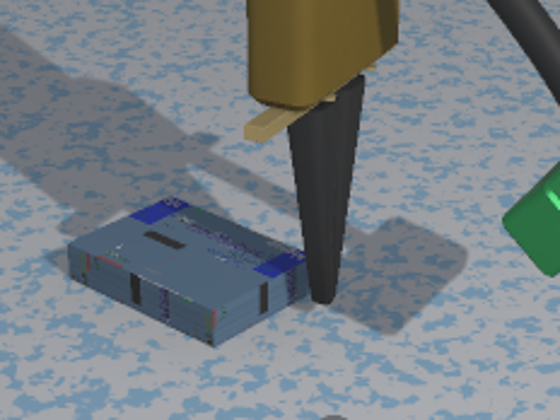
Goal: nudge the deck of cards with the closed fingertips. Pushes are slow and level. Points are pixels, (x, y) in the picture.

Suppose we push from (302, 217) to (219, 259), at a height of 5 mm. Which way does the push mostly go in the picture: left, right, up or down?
left

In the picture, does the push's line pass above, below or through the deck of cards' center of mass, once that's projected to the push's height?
Through it

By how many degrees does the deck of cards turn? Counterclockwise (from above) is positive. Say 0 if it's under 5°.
0
